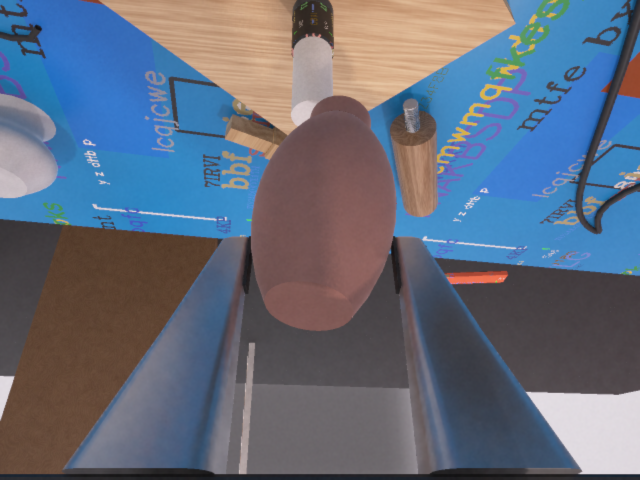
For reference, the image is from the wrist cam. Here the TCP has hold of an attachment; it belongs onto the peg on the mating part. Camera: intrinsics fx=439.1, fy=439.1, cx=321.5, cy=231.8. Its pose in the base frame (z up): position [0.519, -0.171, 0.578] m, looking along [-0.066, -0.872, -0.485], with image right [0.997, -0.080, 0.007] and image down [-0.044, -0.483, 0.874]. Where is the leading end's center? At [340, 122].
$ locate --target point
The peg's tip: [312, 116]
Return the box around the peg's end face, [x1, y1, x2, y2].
[291, 100, 333, 130]
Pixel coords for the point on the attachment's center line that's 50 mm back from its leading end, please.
[321, 234]
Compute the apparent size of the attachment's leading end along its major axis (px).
61 px
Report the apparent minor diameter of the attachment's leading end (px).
52 px
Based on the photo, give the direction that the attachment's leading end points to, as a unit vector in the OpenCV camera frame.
[0.13, -0.74, 0.66]
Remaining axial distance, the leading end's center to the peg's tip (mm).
11 mm
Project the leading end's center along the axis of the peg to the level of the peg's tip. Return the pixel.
[339, 98]
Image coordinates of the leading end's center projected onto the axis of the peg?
[312, 139]
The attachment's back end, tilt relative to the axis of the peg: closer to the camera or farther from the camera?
closer
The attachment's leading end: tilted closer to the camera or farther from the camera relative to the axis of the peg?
farther
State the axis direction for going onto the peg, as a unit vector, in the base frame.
[0.00, 0.00, -1.00]
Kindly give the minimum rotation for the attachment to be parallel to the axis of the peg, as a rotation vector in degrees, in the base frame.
[13, 7, 0]
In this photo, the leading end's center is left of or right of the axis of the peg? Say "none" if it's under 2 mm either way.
right
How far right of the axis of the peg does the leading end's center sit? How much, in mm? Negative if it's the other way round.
10
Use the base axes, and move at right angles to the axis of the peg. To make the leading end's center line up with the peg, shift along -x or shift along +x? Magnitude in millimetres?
-x, 10 mm
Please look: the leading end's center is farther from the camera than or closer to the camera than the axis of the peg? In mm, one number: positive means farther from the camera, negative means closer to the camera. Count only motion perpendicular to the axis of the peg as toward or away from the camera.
-8
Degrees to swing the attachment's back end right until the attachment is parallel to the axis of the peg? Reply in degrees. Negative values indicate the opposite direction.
7.4
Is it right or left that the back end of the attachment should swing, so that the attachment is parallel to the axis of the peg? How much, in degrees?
right, 7.4°
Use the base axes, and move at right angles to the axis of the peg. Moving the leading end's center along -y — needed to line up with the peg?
yes
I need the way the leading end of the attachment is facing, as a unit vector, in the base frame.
[0.11, -0.23, -0.97]
